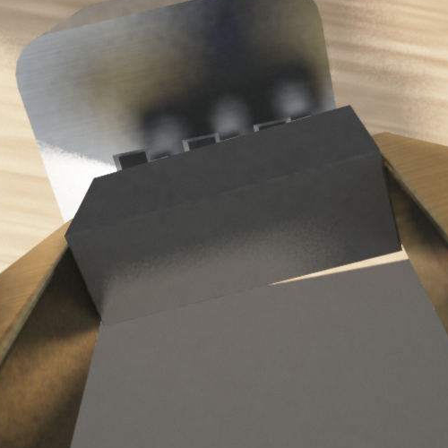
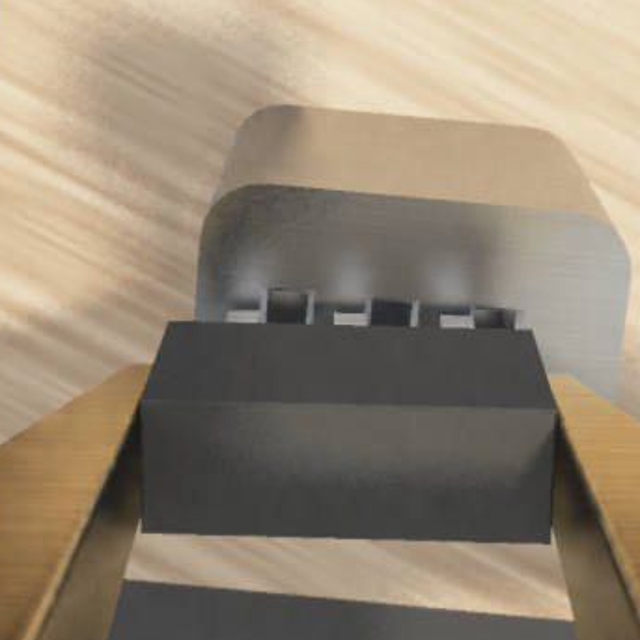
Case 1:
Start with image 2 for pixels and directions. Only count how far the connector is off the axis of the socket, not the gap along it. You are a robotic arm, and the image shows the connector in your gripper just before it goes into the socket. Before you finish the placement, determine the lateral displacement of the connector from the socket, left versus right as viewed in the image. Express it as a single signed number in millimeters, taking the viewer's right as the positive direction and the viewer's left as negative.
-5 mm

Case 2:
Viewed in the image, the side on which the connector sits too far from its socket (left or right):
Left

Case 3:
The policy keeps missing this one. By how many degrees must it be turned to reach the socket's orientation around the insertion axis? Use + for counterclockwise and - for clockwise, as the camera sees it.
-4.1°

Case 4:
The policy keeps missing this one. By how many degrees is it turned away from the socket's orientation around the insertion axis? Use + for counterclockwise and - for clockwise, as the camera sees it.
4.1°
